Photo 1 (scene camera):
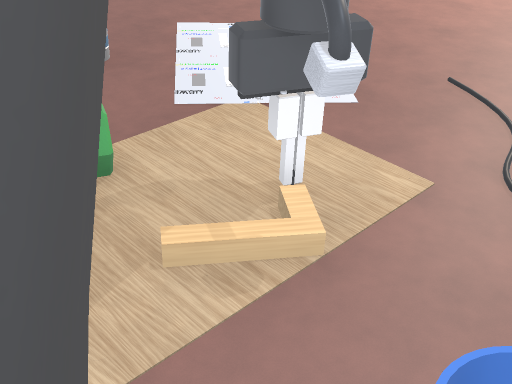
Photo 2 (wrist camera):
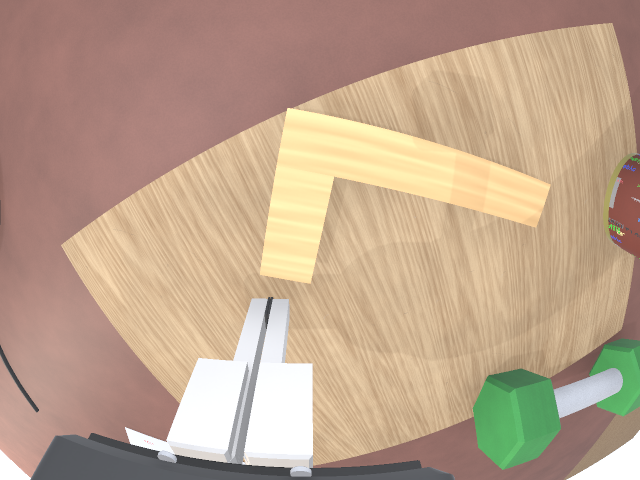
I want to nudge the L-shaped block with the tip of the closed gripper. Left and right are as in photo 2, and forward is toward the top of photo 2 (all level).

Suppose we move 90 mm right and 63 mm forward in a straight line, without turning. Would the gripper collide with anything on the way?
Yes.
